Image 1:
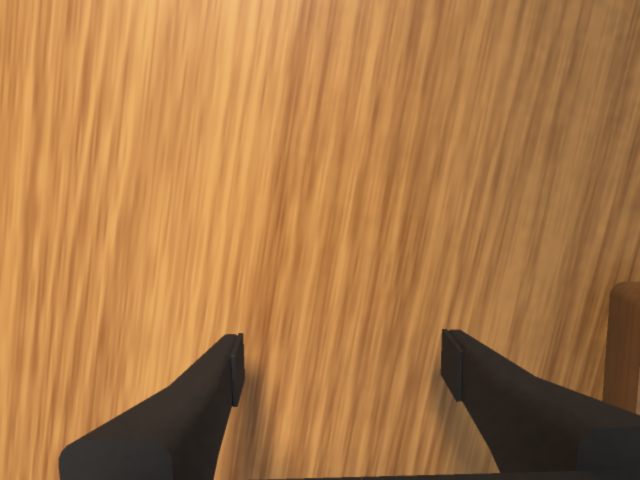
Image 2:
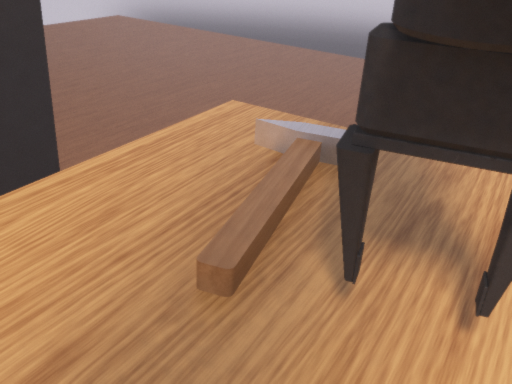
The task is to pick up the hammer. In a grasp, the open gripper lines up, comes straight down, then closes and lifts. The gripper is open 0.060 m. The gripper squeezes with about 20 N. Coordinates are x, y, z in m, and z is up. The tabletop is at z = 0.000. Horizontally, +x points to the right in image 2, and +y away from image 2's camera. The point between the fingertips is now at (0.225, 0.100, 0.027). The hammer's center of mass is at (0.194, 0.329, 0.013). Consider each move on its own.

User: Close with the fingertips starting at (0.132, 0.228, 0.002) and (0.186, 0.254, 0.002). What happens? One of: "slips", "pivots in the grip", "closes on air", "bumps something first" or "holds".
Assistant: pivots in the grip

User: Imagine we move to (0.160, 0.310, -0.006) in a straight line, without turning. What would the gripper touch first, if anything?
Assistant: The hammer

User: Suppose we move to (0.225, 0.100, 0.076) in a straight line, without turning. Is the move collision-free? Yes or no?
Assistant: Yes

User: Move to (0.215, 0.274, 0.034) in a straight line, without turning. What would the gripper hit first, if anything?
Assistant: Nothing
